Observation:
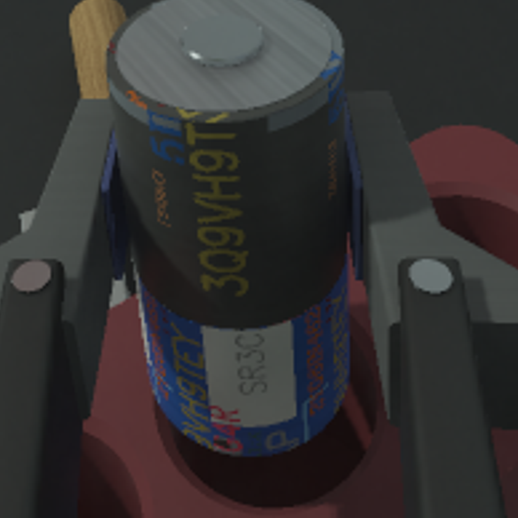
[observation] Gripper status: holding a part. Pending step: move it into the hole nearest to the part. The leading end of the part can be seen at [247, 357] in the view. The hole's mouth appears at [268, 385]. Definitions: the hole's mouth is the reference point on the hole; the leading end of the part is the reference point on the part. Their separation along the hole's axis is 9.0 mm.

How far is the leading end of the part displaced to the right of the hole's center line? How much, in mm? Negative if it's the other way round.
-2.5
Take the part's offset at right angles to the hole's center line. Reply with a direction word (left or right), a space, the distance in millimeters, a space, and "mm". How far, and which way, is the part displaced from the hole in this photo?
left 2.5 mm
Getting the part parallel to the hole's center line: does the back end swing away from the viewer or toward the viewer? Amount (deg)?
3° toward
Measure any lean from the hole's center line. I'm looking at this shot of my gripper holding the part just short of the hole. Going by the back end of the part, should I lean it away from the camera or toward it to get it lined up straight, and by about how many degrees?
Toward the camera, 3°
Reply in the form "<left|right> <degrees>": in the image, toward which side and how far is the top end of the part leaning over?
right 5
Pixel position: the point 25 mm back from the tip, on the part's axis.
[238, 242]
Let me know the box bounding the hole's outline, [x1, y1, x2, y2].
[165, 293, 376, 500]
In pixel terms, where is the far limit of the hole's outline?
[249, 295]
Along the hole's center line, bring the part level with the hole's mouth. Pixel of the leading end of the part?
[254, 392]
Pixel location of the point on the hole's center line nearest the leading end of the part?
[261, 351]
